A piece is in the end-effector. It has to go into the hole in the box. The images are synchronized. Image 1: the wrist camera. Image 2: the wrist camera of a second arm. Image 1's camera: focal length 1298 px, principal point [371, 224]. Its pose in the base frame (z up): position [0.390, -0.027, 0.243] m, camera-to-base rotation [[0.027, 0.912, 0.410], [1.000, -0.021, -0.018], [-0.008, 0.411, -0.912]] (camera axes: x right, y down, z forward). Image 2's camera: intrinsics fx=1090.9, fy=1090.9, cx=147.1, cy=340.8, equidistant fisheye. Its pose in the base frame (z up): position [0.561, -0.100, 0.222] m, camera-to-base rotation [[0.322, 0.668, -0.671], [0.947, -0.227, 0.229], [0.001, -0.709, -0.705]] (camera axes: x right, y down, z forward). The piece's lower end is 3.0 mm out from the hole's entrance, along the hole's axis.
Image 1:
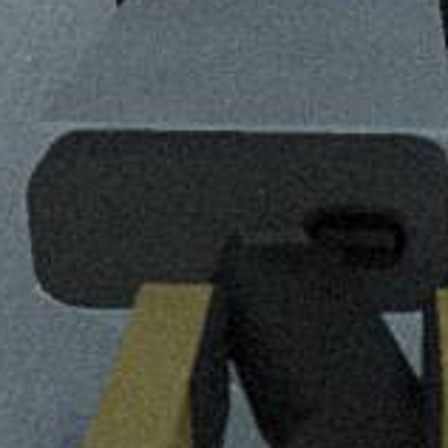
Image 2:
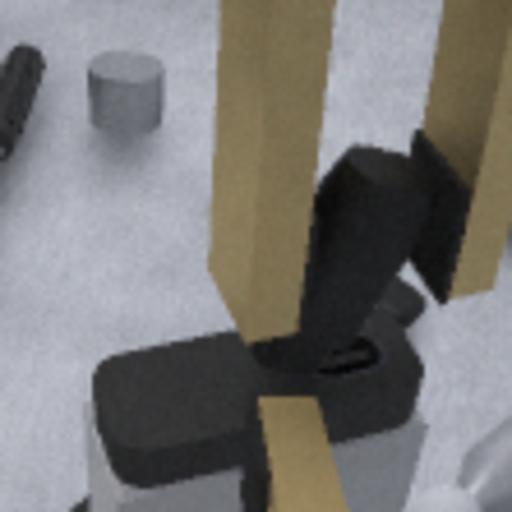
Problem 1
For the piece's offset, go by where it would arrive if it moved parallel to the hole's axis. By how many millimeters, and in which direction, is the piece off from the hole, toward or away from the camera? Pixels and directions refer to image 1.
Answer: 1.5 mm away from the camera
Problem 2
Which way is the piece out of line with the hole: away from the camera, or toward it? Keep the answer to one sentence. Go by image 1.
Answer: It is out of line away from the camera.
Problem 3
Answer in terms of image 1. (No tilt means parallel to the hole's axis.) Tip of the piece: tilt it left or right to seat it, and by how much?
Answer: Right by 19°
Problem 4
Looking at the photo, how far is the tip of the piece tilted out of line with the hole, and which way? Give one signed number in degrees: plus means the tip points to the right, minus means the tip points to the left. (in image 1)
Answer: -19°
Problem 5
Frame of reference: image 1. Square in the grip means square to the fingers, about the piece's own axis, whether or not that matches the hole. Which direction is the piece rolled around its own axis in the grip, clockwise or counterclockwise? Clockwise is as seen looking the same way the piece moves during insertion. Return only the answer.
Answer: clockwise
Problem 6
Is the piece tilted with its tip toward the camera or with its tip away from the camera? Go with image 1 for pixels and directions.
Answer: It's tilted 3° with its tip toward the camera.
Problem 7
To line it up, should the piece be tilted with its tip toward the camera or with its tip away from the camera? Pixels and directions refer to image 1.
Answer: Tilt it 3° with its tip away from the camera.
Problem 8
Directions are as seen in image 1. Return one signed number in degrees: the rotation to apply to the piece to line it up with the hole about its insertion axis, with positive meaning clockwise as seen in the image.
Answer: -7
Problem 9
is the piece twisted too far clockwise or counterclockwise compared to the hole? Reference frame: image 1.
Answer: clockwise
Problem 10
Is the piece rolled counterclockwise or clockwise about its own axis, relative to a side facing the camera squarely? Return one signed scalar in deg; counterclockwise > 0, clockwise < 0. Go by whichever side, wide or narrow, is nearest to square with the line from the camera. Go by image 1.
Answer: -28
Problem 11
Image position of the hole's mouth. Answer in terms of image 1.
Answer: [356, 241]
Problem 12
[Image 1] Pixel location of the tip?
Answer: [266, 252]
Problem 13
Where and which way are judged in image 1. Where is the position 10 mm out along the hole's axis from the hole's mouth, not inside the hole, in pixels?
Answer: [355, 277]
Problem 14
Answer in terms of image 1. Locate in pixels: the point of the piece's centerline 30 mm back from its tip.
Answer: [336, 398]
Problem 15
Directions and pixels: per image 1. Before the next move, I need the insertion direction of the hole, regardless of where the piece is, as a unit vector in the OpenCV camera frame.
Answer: [0.01, -0.41, 0.91]
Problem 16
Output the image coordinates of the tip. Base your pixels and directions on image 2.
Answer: [283, 357]
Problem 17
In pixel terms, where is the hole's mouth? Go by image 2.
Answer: [343, 355]
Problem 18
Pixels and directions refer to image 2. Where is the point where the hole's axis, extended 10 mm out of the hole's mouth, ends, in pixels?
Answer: [351, 309]
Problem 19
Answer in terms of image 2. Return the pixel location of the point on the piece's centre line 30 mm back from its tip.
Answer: [370, 212]
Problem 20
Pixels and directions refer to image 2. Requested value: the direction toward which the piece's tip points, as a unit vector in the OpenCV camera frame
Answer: [-0.32, 0.68, 0.66]
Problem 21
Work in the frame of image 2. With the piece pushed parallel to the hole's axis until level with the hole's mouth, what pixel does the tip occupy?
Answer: [282, 370]
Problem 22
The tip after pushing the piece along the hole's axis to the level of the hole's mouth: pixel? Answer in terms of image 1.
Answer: [268, 241]
